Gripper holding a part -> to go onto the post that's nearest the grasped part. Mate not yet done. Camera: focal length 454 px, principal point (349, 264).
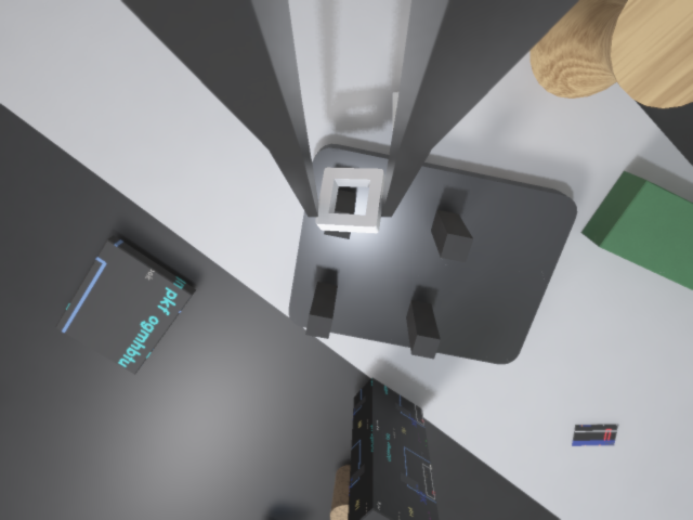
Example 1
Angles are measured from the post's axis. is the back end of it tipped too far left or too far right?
left

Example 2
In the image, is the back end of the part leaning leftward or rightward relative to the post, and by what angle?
Leftward, 17°

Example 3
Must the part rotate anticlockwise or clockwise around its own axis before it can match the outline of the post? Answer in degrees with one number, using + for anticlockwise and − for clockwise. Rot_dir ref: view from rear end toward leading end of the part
-8

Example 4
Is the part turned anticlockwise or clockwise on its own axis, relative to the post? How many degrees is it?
8° anticlockwise

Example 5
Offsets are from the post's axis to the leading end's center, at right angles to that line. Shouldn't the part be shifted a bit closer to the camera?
No

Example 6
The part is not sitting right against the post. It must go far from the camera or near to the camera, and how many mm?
Far from the camera, by 15 mm.

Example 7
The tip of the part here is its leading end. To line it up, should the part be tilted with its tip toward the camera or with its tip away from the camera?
Tilt it 38° with its tip toward the camera.

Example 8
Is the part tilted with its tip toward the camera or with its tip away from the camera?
It's tilted 38° with its tip away from the camera.
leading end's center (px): (353, 203)
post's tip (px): (338, 224)
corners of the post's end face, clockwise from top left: (328, 209), (354, 214), (349, 239), (323, 234)
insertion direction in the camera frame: [0.04, -0.40, 0.92]
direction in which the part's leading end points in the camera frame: [0.23, 0.28, 0.93]
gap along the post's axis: 17 mm
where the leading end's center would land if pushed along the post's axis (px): (354, 192)
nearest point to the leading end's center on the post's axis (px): (336, 238)
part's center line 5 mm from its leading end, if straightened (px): (352, 207)
